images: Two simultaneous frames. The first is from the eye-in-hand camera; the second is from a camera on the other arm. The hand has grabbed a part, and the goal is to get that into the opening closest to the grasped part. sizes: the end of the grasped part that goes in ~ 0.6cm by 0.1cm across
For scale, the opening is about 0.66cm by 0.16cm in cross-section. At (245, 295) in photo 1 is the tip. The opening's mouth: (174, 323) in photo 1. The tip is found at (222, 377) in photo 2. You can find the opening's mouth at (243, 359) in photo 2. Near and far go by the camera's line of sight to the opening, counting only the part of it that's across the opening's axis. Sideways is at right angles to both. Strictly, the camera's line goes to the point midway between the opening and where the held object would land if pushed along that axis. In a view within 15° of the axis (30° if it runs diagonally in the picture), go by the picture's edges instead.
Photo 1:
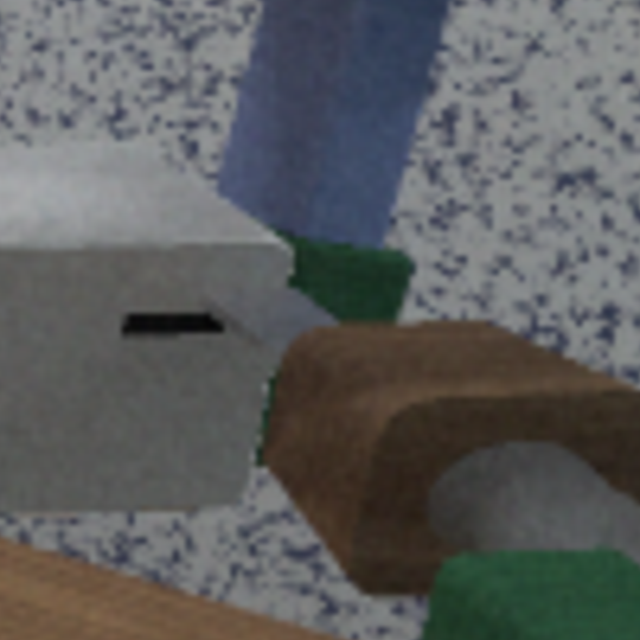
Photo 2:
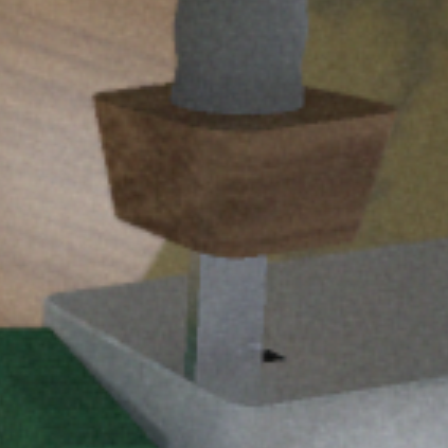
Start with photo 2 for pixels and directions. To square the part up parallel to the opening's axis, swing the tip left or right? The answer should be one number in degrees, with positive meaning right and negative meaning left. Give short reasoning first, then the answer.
Tip at (222, 377)
30 mm back along its center line: (239, 14)
If it were straight, that would be at (250, 14)
The difference has a component of 11.2 px left
At about 17.09 px/mm, that's 11.2 / 17.09 = 0.7 mm
Its tail end leans asin(0.7 / 30) = 1° that way, so its tip points right
Answer: -1
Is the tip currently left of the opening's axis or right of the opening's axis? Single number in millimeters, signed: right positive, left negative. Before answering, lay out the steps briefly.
Tip at (222, 377), opening at (243, 359)
Gap along the axis ≈ 0.2 mm
Pushed straight in, it lands at (222, 379)
Its miss has a component of 19.9 px left
Scale that way ≈ 16.06 px/mm
Offset = 19.9 / 16.06 = 1.2 mm
Answer: -1.2
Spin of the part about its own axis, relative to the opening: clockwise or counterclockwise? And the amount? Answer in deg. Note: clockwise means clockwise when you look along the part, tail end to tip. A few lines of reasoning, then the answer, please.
Across its tip, its midline runs from (216, 374) to (228, 380)
Matched to the opening, that would run from (216, 374) to (228, 380)
So it's rolled about 0°
Answer: 0°
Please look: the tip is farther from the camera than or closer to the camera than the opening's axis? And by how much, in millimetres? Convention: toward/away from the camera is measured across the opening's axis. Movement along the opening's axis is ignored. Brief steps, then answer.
Photo 2: tip at (222, 377), opening at (243, 359)
Photo 1: tip at (245, 295), opening at (174, 323)
Let g be the gap along the axis, d the offset away from photo 2's camera, and s the offset to the right in photo 2
s ≈ -1.2 mm
In photo 2 it looks -1.7 mm out along the axis: 0.91 g + 0.42 d = -1.7
In photo 1 it looks -4.3 mm across the axis (down is positive): 0.99 d - 0.14 s = -4.3
Solving: g = 0.2 mm, d = -4.5 mm
Answer: 4.5 mm closer
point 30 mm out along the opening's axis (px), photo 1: (508, 597)
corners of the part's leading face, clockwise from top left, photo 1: (200, 290), (293, 287), (290, 300), (198, 304)
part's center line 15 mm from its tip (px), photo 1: (405, 418)
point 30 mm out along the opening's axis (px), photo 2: (272, 8)
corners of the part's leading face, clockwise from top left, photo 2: (183, 379), (248, 368), (260, 374), (195, 385)
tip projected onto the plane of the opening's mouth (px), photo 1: (243, 294)
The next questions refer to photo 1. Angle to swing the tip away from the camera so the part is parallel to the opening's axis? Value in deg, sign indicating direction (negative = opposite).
1
